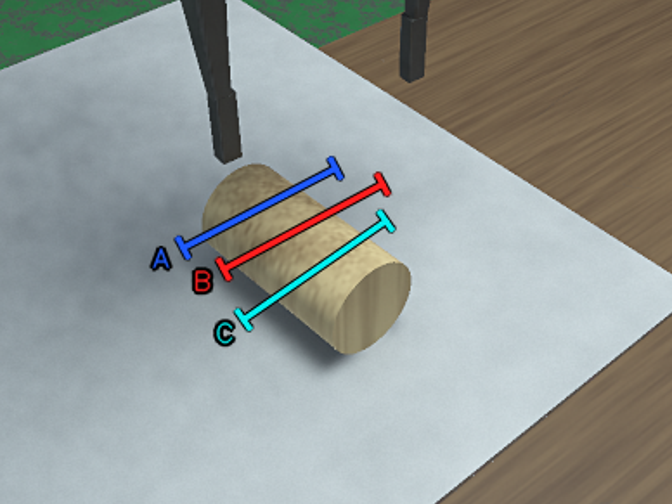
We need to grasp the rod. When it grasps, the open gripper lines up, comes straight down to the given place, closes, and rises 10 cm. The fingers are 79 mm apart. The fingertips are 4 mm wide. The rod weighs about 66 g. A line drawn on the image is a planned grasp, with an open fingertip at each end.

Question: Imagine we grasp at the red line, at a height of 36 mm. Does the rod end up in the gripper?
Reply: No.
